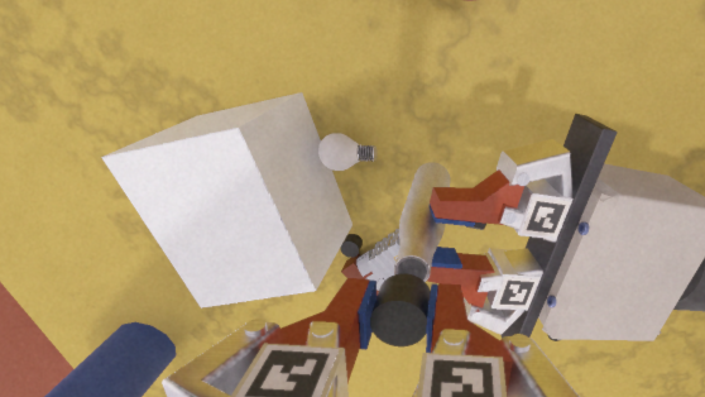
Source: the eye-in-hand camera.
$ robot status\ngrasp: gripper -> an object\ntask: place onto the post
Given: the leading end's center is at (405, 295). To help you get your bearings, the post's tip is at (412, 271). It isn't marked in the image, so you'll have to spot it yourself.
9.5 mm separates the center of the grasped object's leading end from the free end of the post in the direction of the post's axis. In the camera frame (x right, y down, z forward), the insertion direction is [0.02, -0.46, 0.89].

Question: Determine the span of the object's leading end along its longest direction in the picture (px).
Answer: 53 px
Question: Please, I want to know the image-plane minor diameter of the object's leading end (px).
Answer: 43 px
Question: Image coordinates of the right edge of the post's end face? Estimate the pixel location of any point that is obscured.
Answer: (429, 275)
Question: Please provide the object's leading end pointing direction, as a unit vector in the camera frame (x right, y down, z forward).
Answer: [0.02, -0.46, 0.89]
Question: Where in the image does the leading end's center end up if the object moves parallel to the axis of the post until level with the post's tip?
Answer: (409, 277)
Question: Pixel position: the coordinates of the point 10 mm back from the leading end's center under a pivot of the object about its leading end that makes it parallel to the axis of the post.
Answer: (400, 316)
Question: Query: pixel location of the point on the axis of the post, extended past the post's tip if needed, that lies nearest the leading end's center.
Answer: (408, 288)
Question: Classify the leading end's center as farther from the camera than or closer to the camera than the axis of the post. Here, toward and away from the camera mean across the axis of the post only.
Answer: Farther
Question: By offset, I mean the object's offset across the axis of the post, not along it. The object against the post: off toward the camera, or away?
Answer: away
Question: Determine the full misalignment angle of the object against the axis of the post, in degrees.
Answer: 0°
